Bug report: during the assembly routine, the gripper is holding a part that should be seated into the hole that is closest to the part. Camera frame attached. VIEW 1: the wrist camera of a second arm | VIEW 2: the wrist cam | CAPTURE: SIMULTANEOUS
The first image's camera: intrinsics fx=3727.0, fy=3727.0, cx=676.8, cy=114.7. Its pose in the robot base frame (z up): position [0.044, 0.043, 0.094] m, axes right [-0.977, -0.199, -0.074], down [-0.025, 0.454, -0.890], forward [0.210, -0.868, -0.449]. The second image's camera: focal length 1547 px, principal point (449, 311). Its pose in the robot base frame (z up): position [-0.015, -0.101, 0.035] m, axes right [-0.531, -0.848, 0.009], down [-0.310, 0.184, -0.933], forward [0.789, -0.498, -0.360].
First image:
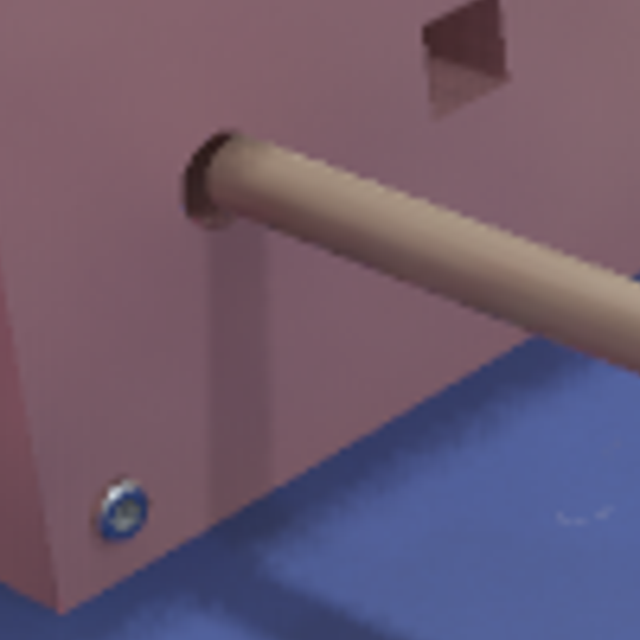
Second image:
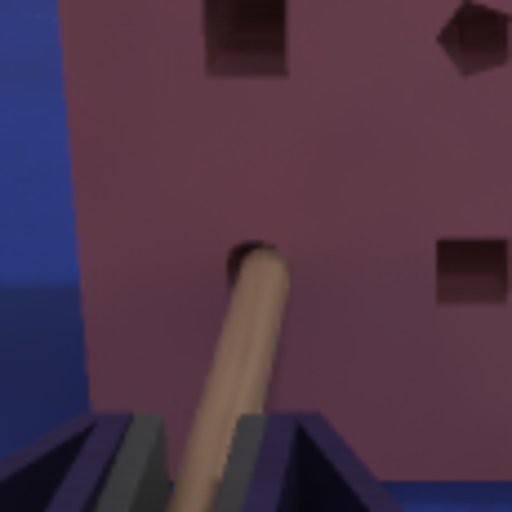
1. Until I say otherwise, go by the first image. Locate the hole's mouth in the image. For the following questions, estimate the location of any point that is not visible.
(221, 180)
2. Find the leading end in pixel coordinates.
(237, 173)
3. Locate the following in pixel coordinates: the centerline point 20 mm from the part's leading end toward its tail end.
(445, 254)
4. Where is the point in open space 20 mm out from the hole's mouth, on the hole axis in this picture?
(428, 264)
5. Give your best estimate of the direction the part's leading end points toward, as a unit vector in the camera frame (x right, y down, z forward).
[-0.74, -0.25, 0.63]
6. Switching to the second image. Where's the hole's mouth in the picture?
(254, 271)
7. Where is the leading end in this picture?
(266, 271)
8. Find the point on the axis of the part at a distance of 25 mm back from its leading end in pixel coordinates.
(242, 363)
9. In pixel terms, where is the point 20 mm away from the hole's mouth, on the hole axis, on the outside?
(233, 343)
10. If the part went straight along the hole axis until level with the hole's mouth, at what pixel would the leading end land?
(266, 270)
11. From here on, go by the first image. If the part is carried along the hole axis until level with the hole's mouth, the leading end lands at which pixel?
(235, 172)
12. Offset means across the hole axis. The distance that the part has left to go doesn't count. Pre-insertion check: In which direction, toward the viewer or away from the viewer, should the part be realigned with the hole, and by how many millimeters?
Toward the viewer, 1.0 mm
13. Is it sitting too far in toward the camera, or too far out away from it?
Too far out away from it
